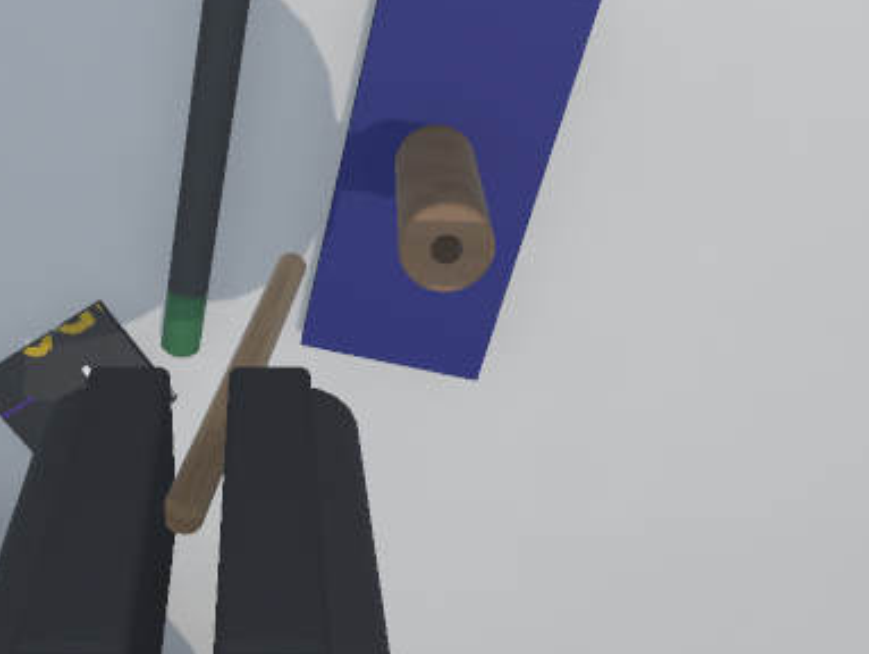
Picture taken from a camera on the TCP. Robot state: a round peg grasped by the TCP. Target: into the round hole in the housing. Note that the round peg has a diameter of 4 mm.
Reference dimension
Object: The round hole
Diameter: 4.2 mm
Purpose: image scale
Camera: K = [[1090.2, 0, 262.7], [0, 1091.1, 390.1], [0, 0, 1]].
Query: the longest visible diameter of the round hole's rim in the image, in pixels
32

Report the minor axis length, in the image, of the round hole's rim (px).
29

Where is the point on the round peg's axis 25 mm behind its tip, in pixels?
(253, 353)

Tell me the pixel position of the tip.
(291, 266)

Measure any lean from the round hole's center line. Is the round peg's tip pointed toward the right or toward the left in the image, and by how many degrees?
Toward the right, 6°

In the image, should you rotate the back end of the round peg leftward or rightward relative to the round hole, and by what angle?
Rightward, 6°

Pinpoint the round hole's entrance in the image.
(446, 249)

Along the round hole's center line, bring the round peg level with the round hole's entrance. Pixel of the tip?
(292, 261)

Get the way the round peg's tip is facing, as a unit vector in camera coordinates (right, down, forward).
[0.20, -0.49, 0.85]

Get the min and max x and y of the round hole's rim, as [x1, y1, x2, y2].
[430, 234, 462, 264]

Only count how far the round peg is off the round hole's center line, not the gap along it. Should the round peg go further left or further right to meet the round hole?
right

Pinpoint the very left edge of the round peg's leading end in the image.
(277, 266)

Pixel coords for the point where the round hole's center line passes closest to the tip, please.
(447, 254)

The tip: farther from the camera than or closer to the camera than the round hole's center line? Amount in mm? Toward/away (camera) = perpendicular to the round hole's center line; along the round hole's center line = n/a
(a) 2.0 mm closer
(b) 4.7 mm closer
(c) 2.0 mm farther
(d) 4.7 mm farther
c

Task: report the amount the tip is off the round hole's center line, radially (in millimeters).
20.7
